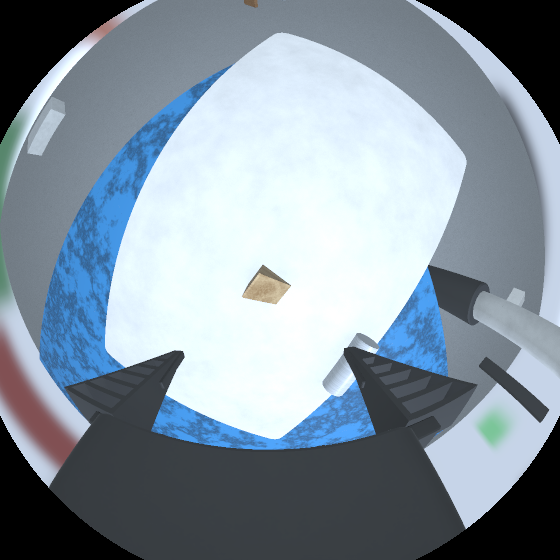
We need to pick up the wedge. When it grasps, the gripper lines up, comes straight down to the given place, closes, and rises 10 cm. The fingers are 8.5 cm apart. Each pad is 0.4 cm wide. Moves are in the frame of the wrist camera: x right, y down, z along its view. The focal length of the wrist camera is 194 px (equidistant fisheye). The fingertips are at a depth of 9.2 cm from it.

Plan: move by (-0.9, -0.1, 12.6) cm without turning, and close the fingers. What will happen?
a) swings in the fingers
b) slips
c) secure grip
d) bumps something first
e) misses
e
